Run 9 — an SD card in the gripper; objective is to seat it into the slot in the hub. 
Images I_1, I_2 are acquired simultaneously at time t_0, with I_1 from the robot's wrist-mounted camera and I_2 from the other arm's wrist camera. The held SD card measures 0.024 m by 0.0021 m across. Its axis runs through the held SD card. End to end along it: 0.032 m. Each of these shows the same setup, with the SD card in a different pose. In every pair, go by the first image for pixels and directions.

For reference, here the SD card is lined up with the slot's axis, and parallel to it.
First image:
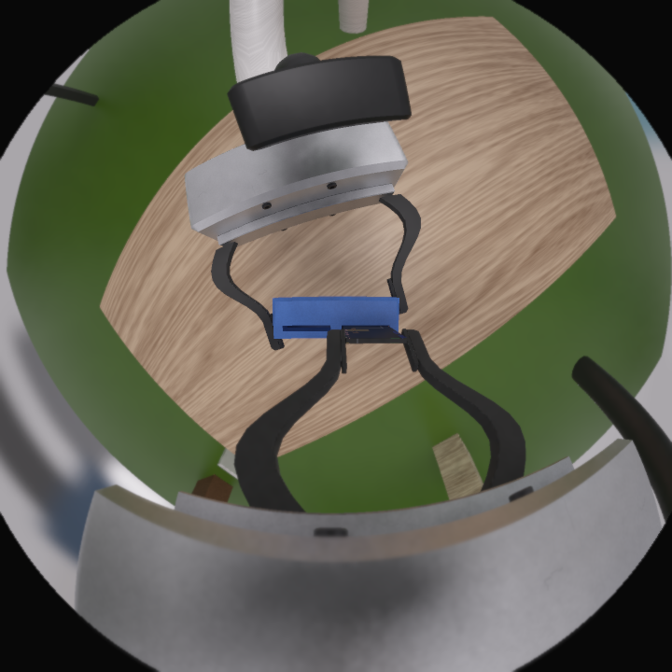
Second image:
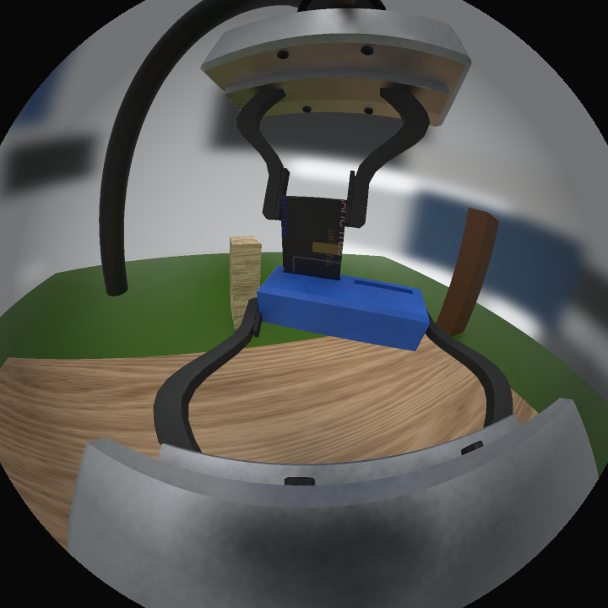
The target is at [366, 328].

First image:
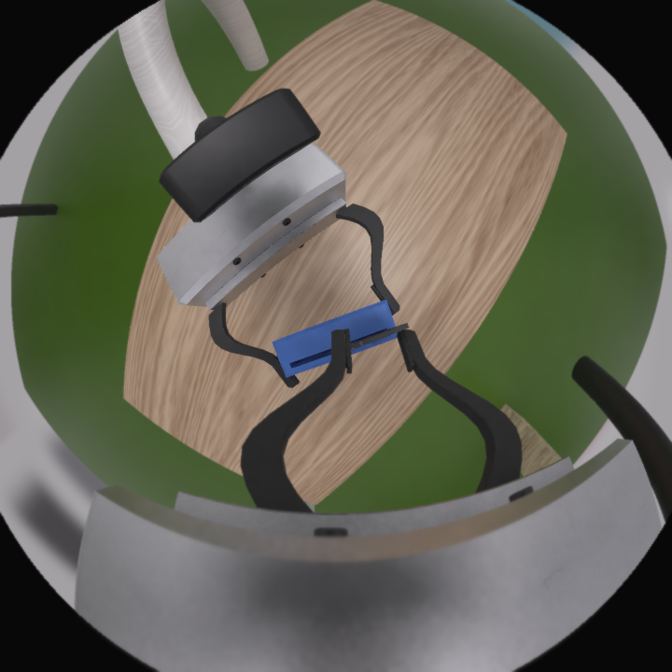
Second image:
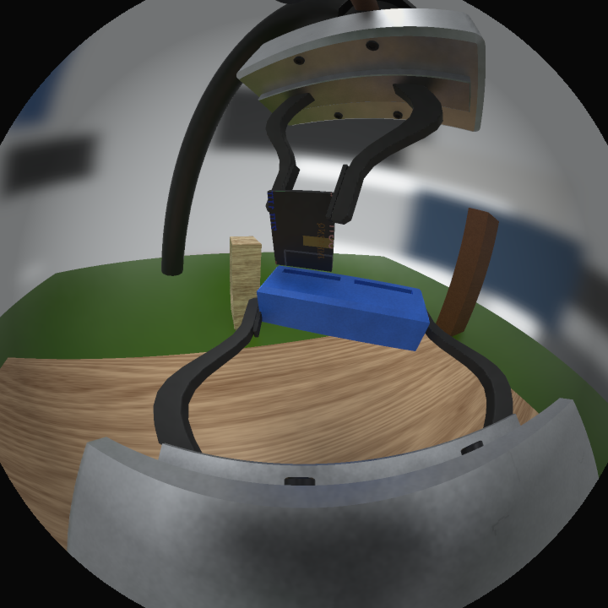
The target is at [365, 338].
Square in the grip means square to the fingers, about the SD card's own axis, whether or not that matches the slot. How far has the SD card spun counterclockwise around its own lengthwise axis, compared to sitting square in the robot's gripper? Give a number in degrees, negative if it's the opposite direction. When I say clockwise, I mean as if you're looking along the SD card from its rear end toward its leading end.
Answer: 20
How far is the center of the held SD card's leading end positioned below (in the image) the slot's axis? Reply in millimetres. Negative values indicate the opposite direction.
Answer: -1.1
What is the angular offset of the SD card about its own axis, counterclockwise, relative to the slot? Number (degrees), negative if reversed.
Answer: 1
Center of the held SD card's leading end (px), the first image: [372, 337]
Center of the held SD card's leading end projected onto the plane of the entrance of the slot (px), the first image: [371, 336]

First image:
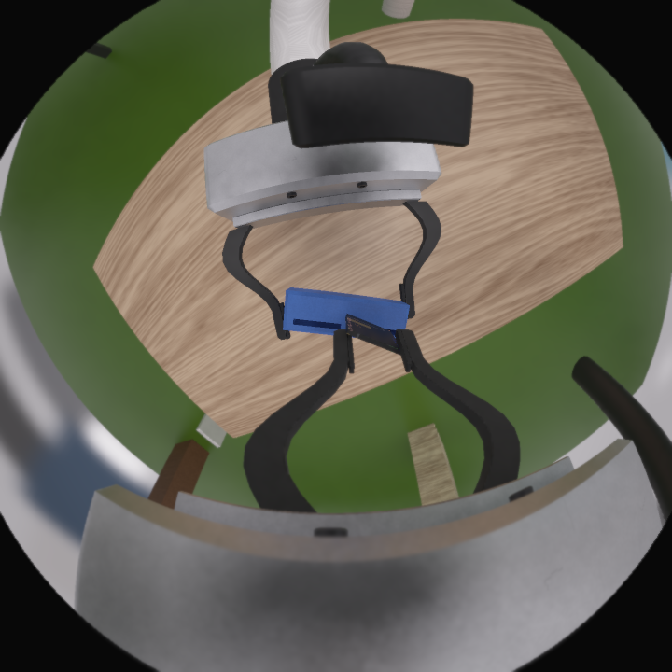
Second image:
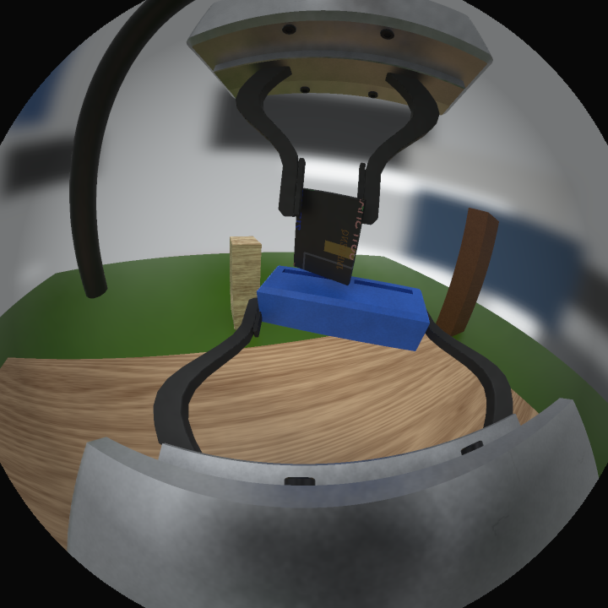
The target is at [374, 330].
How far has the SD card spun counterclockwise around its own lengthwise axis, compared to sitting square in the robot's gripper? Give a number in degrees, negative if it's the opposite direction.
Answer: -22
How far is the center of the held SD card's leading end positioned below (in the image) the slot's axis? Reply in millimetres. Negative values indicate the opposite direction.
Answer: -4.5
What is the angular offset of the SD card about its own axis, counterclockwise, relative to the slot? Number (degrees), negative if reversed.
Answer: -14
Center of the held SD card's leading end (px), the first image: [367, 323]
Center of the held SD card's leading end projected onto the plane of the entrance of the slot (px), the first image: [366, 322]

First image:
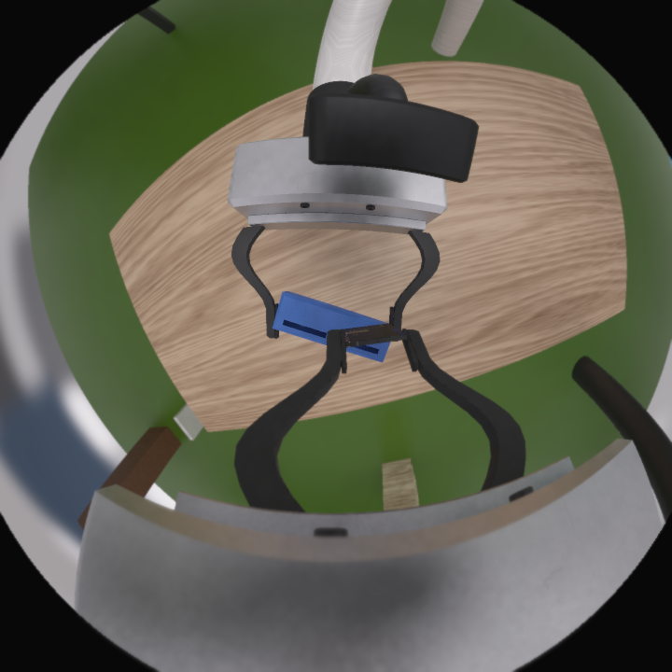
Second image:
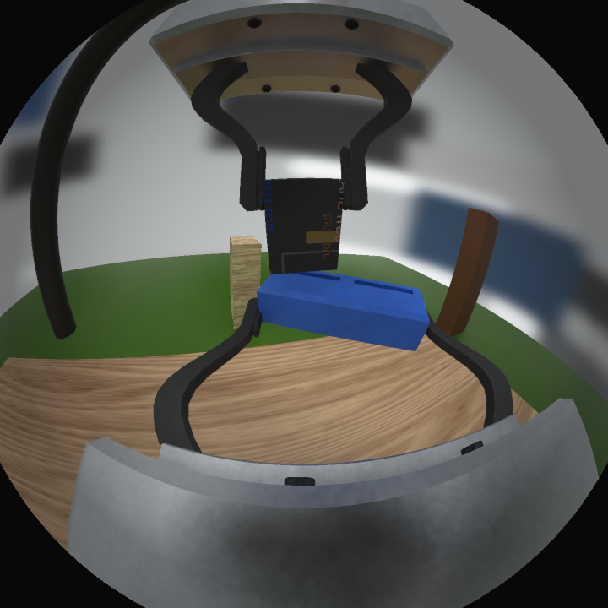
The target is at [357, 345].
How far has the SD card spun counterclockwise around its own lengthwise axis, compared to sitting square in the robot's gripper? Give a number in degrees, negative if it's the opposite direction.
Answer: 7
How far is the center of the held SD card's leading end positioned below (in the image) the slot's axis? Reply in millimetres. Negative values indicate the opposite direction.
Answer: -11.3
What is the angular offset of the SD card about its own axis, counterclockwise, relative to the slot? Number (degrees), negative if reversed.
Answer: 25
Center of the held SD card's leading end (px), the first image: [366, 328]
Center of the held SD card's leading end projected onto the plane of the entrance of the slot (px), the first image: [364, 325]
